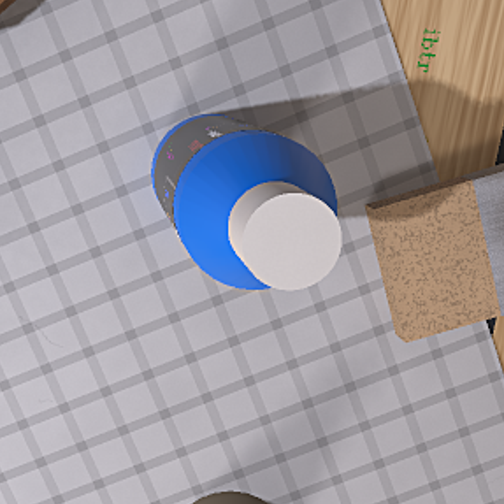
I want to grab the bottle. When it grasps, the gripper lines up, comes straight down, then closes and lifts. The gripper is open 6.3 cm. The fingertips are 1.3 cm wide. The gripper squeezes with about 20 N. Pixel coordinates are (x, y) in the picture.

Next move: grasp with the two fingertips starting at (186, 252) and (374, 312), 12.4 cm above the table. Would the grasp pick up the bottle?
No
